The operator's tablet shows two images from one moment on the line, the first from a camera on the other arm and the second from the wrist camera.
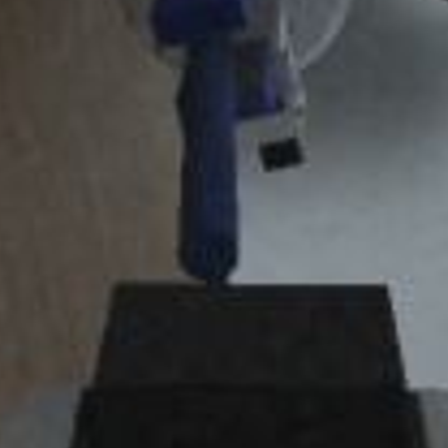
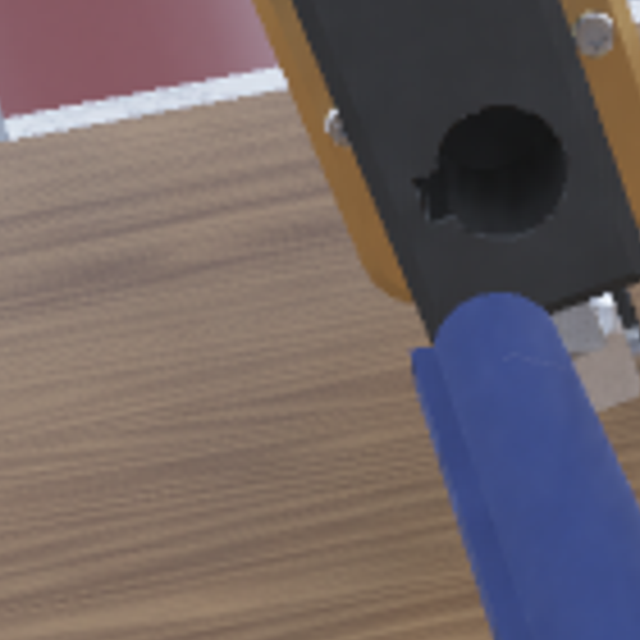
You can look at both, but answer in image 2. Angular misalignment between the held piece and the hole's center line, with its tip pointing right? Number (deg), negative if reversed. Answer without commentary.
-4
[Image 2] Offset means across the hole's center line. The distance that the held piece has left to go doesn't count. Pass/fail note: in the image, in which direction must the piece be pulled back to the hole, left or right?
Right
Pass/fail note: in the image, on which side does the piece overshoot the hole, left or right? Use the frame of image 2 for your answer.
Left
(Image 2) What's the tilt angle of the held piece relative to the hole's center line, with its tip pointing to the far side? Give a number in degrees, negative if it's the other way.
-2
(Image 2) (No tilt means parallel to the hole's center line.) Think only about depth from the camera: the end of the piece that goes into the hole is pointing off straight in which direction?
Toward the camera
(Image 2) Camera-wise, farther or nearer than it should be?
Farther
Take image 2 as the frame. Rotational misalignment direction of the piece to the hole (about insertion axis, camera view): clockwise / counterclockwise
clockwise
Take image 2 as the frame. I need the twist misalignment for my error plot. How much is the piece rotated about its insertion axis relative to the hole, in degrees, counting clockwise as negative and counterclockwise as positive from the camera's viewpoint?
-15°
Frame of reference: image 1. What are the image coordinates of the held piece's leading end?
(208, 257)
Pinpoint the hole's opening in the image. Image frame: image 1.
(224, 338)
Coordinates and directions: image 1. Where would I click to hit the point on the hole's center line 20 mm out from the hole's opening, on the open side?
(228, 263)
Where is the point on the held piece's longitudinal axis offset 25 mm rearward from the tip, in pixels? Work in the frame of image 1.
(209, 178)
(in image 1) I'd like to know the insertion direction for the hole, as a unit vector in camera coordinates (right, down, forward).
[0.01, 0.40, -0.92]
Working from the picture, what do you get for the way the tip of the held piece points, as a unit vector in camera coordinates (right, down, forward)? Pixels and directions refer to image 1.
[0.04, 0.46, -0.89]
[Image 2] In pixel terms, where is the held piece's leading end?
(496, 352)
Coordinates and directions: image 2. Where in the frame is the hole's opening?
(501, 173)
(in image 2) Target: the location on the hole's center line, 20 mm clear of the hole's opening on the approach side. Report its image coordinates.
(523, 253)
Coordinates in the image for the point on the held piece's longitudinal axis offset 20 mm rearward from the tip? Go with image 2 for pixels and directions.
(541, 466)
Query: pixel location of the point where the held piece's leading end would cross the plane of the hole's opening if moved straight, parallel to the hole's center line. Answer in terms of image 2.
(468, 225)
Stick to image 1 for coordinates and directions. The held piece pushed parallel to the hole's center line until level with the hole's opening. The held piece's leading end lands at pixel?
(200, 365)
